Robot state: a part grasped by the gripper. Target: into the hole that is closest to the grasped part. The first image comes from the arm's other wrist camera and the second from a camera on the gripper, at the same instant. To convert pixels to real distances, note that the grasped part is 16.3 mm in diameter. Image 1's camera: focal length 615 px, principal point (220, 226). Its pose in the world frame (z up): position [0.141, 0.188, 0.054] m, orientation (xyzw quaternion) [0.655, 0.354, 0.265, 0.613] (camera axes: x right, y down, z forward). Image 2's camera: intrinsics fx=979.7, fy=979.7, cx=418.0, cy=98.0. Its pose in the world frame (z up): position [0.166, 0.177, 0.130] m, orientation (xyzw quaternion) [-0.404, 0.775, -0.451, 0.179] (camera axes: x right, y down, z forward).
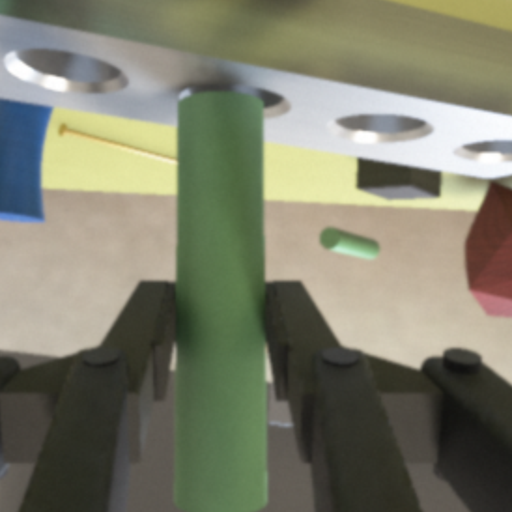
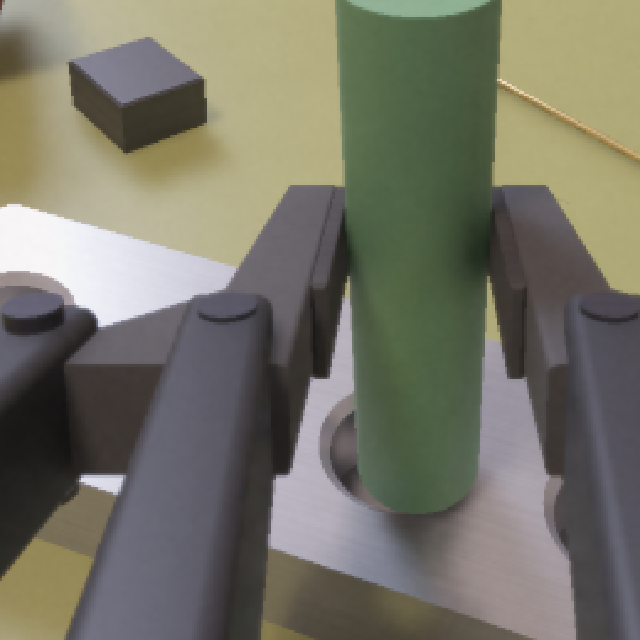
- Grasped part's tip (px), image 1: (220, 105)
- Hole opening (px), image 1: (235, 103)
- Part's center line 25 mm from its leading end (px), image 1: (220, 237)
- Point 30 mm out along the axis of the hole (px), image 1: (222, 256)
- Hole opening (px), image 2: (397, 444)
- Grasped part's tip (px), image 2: (418, 460)
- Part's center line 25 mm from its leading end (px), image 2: (418, 326)
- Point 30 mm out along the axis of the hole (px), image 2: (415, 284)
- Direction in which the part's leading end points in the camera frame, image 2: [0.00, 0.85, 0.53]
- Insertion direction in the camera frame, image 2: [-0.09, 0.84, 0.53]
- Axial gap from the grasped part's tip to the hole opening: 2 mm
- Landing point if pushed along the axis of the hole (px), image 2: (417, 469)
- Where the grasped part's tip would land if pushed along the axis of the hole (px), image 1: (221, 95)
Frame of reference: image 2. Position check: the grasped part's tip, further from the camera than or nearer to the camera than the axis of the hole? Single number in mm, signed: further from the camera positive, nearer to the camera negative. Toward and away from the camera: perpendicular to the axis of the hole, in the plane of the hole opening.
-4
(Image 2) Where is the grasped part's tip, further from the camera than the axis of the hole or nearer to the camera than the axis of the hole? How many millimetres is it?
4 mm nearer
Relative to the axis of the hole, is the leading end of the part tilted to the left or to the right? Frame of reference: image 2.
Right
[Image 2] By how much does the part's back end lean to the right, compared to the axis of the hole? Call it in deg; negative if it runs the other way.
-5
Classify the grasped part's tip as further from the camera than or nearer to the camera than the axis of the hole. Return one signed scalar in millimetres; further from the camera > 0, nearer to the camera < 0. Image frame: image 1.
-4
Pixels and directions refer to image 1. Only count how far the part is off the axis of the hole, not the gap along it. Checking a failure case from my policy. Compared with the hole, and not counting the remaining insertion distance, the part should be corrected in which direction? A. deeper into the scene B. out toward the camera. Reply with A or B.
A
